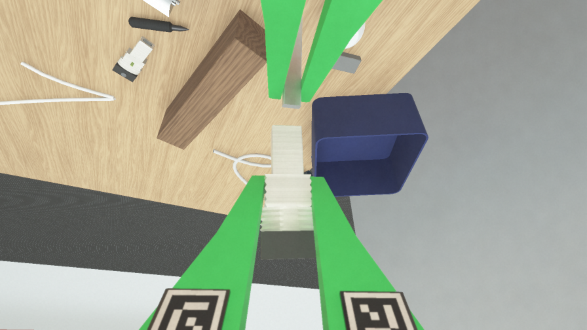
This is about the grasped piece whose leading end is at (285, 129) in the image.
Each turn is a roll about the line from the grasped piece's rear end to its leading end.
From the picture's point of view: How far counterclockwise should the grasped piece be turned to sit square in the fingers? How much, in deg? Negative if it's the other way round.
6

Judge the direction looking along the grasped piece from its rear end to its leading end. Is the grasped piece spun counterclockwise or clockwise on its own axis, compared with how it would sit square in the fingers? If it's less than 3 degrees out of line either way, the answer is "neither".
Clockwise
